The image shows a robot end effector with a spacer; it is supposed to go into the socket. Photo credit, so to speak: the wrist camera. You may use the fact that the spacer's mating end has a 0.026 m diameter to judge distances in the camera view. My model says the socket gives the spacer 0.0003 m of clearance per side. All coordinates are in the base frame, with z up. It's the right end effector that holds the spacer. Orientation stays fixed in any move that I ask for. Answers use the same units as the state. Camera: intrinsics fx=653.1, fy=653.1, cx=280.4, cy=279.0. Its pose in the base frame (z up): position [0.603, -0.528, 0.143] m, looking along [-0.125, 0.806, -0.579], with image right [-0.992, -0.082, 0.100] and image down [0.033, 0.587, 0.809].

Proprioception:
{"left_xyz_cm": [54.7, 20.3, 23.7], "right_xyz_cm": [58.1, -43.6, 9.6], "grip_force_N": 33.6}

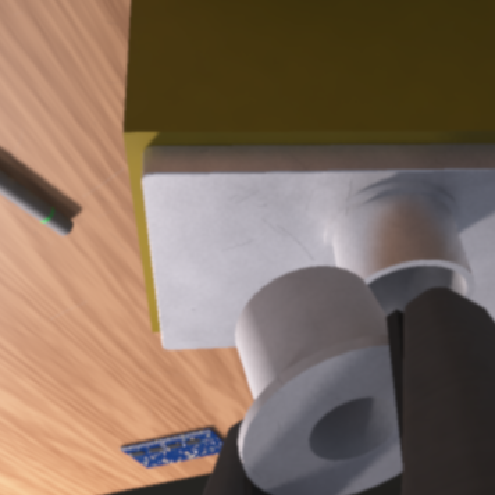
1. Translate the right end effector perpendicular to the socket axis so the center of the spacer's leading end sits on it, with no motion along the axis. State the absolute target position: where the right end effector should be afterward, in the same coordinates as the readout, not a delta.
[55.1, -41.1, 9.6]
